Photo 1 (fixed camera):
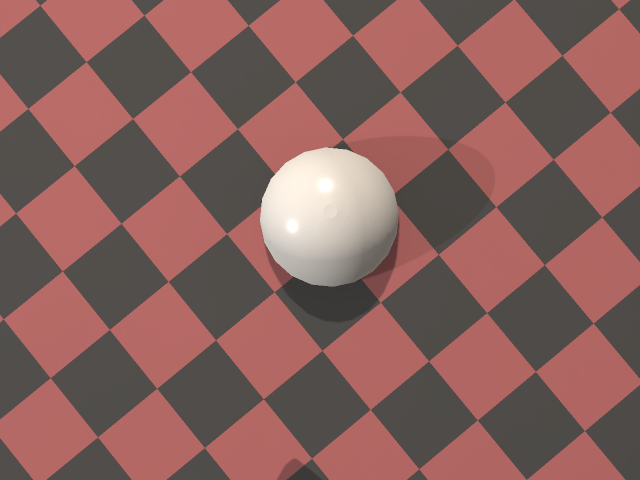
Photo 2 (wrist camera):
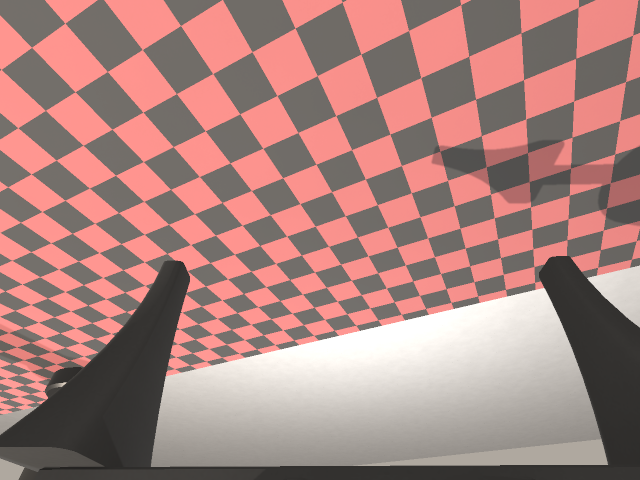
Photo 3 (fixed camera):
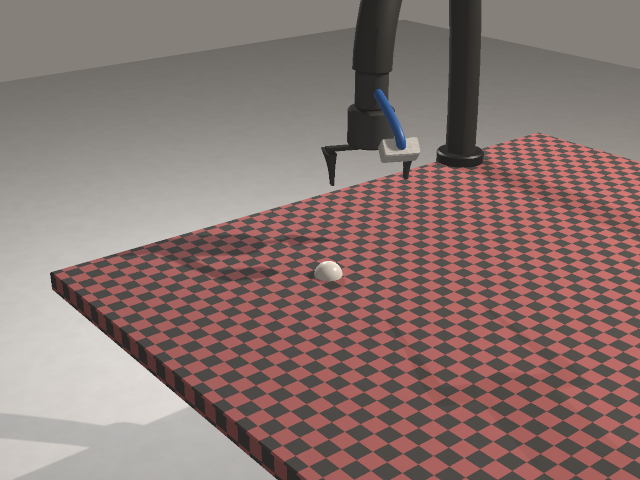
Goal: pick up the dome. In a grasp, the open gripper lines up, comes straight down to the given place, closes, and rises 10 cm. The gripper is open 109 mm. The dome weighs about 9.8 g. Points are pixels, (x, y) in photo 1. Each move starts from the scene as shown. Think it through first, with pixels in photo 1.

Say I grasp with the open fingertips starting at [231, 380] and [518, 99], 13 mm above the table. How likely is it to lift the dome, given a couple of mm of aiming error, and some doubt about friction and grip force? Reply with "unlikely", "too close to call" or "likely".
Way in: clear.
The fingers overlap it by 5 mm from their tips.
They meet a corner or a slope.
That's too steep for friction to hold.
Answer: unlikely

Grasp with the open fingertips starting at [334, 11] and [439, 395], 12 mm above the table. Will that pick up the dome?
Way in: clear.
The fingers overlap it by 5 mm from their tips.
They meet a corner or a slope.
That's too steep for friction to hold.
Answer: No.
